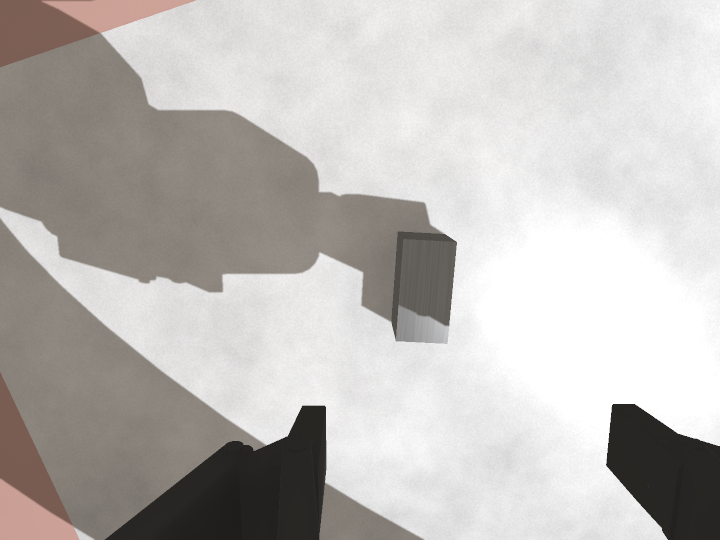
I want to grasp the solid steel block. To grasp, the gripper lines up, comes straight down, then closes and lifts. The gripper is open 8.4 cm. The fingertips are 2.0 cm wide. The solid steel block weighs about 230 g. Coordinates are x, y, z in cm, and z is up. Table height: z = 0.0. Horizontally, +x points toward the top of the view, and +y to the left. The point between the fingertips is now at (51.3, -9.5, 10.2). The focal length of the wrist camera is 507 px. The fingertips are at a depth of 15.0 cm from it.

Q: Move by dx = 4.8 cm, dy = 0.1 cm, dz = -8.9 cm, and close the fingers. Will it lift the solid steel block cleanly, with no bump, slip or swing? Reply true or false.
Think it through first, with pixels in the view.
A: Open fingertips: (334, 238) and (520, 238)
Their height above the table: 1.3 cm
Way in: clear.
The fingers overlap it by 1.6 cm from their tips.
Width at the pads: 2.2 cm
Once gripped, the pads press on it head-on.
Weight: about 230 g
Center of mass: (421, 285), 1.9 cm horizontally from the middle of where it's gripped
The pads can hold that.
Answer: true

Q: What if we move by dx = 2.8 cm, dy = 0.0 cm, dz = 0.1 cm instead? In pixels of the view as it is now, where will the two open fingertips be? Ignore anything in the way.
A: (324, 347) and (620, 346)

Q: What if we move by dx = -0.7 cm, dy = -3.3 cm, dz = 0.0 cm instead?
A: (435, 457) and (715, 455)

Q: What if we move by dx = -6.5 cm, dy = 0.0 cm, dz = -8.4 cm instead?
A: (337, 472) and (511, 470)

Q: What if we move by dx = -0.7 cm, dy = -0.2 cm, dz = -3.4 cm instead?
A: (338, 408) and (567, 406)
